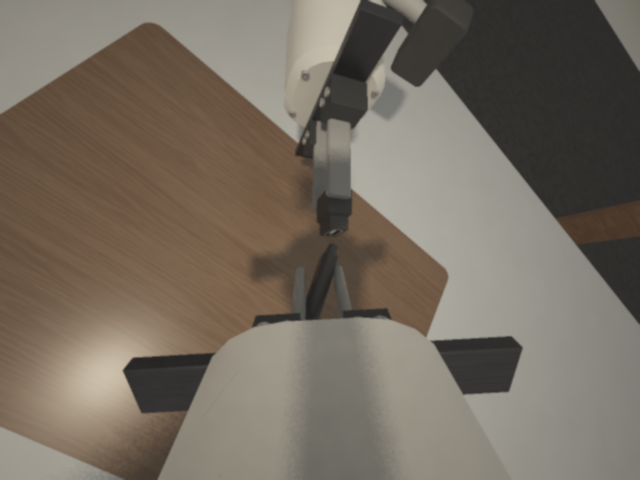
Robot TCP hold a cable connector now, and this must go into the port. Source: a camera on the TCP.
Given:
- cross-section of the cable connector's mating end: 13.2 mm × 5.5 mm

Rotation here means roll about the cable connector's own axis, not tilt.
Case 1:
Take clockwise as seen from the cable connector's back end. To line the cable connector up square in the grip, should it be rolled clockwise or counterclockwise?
counterclockwise
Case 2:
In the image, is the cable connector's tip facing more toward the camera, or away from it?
away
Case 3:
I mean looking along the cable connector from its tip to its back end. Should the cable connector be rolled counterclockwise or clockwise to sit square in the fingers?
clockwise
